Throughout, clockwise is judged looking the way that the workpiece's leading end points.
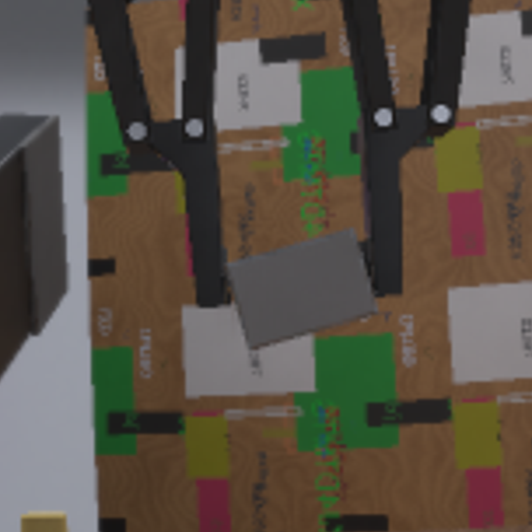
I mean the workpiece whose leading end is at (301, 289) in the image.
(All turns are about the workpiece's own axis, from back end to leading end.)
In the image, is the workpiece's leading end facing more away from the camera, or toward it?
toward
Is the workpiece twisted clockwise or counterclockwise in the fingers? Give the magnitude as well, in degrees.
clockwise, 12 deg
